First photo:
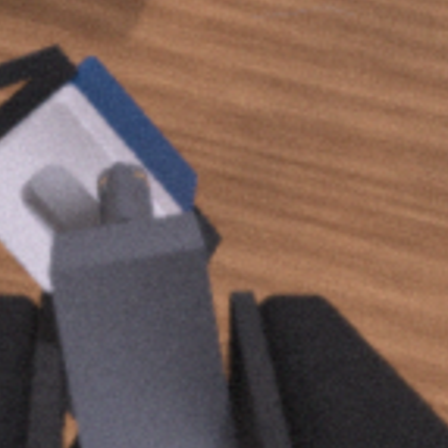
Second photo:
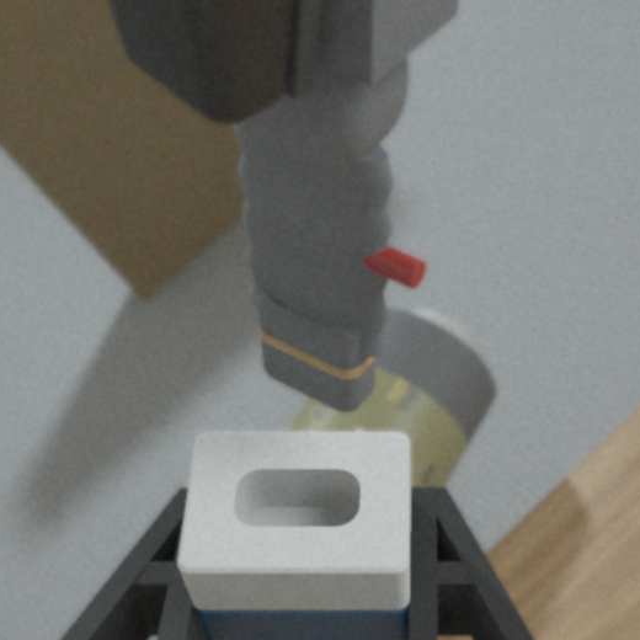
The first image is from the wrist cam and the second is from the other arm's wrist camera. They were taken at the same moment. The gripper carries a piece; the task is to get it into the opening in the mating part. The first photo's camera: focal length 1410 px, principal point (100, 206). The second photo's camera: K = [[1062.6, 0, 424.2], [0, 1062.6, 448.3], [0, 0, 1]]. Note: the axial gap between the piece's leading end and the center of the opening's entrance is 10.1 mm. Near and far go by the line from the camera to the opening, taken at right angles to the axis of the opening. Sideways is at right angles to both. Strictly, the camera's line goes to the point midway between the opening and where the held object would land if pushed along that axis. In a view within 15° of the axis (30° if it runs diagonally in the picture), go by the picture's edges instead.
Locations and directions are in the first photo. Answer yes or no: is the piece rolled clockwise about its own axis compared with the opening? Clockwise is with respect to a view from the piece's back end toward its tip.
yes
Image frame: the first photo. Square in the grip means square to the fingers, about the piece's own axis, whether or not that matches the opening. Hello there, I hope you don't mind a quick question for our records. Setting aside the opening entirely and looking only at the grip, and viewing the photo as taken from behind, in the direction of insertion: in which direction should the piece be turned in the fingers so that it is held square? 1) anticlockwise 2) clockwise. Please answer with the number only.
2
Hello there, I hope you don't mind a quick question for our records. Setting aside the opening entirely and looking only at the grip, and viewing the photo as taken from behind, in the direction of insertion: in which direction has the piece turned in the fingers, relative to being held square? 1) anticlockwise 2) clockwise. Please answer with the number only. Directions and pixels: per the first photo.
1
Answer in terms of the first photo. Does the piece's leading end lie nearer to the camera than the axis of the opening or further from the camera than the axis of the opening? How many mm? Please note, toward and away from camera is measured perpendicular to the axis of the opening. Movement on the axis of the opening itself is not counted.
6 mm nearer
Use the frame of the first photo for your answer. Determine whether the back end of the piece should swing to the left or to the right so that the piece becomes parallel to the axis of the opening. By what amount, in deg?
5° left
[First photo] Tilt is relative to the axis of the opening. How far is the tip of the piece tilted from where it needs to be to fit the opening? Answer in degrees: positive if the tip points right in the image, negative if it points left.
-5°
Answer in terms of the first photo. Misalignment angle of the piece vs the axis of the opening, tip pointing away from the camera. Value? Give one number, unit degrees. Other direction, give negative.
3
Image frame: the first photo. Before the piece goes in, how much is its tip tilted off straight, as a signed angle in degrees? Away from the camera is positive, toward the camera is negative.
+3°
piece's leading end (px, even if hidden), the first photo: (128, 215)
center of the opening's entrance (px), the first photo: (71, 216)
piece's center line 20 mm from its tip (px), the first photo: (134, 266)
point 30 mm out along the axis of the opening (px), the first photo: (32, 297)
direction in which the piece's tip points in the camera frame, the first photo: [-0.01, -0.24, 0.97]
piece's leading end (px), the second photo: (318, 379)
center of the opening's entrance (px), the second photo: (297, 497)
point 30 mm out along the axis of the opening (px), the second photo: (260, 300)
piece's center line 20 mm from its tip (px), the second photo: (314, 217)
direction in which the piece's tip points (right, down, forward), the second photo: [-0.06, 0.64, 0.77]
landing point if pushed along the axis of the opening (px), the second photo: (326, 436)
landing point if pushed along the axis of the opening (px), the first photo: (135, 192)
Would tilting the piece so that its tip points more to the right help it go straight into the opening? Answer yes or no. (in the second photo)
yes
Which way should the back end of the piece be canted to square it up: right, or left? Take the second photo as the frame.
It should be canted left.
